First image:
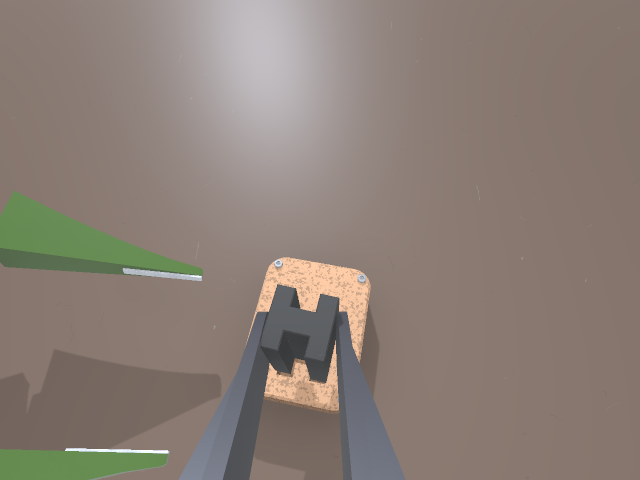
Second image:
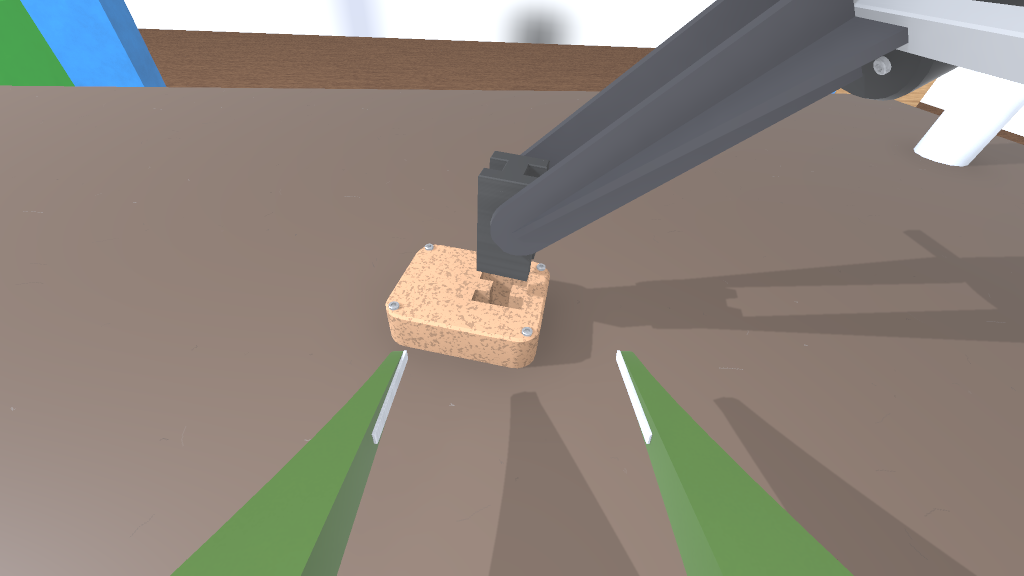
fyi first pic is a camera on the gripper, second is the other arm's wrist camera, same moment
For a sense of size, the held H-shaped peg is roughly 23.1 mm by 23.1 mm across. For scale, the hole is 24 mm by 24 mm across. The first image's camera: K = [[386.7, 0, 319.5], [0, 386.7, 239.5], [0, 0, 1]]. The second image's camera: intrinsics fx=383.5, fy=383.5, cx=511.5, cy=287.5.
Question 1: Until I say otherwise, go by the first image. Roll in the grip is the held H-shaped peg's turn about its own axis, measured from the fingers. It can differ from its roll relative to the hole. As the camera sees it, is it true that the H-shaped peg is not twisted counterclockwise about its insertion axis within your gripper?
Yes

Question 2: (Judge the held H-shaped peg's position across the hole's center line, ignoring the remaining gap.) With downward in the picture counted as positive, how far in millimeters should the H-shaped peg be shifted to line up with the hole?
-2.0 mm

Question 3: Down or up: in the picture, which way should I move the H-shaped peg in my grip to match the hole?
up

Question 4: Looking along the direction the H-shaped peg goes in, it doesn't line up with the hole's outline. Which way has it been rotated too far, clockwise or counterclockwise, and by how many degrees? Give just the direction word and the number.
clockwise 2

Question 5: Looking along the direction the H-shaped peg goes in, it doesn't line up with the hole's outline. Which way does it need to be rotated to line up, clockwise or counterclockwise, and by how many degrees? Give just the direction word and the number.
counterclockwise 2

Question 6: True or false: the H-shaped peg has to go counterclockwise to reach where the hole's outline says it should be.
True.

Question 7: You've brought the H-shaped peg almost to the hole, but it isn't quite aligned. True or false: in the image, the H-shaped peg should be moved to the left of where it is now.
True

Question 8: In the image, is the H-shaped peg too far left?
No
